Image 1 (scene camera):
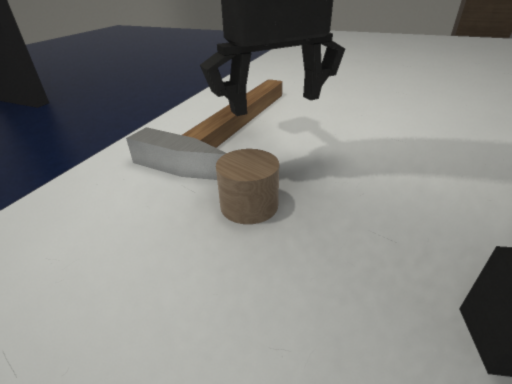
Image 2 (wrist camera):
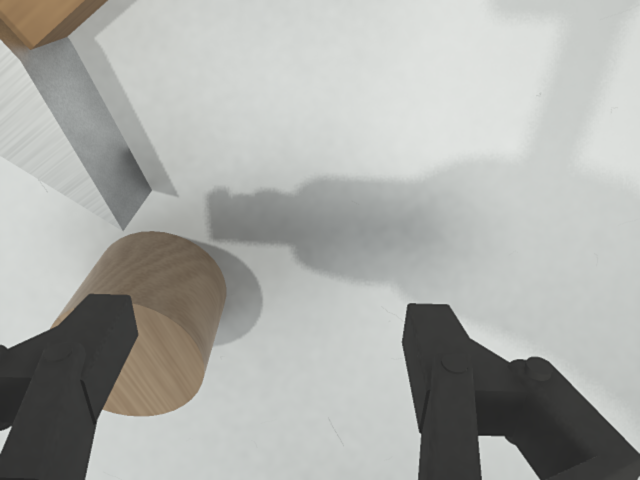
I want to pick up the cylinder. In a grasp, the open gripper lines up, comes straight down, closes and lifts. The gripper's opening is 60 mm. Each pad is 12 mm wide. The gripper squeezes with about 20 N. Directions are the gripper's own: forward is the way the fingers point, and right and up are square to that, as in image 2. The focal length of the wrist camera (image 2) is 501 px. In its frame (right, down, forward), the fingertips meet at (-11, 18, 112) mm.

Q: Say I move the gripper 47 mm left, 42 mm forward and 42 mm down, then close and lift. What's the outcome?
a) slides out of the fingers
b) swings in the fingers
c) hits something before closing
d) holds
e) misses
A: d

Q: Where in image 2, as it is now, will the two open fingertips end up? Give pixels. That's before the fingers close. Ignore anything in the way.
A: (55, 329) and (234, 334)

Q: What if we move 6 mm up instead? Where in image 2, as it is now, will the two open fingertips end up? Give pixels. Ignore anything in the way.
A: (132, 296) and (408, 304)

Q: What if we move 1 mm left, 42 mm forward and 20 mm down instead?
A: (185, 281) and (375, 286)

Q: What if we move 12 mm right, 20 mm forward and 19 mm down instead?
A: (214, 325) and (431, 331)

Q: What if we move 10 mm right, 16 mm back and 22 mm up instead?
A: (143, 277) and (489, 287)

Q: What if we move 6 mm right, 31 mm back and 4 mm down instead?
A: (111, 450) and (458, 460)

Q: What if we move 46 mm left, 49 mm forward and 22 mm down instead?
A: (55, 269) and (238, 275)
